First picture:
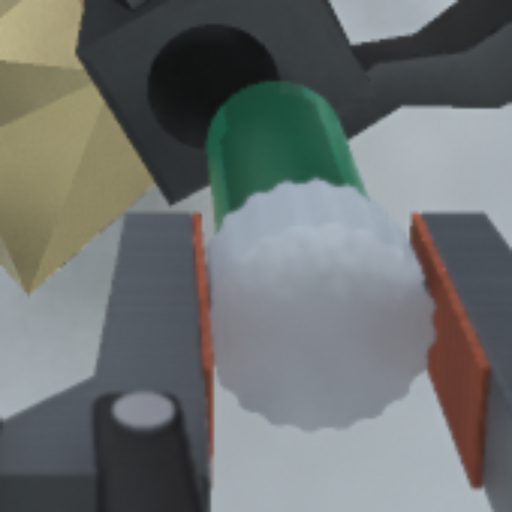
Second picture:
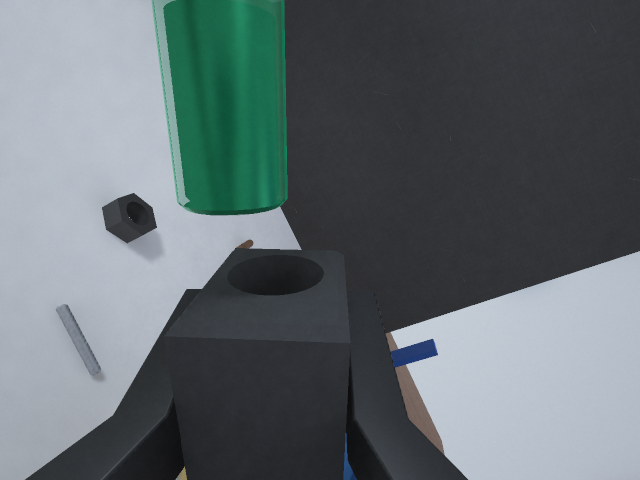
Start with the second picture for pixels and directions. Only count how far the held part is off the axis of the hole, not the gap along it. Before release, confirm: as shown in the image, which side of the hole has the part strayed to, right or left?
Left

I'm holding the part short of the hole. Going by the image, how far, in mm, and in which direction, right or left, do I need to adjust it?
7 mm, right

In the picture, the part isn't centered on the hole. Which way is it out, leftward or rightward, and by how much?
Leftward, 7 mm

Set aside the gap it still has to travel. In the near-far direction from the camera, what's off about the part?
It's too near the camera.

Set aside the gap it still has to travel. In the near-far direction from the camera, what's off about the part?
It's too near the camera.

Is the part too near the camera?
Yes
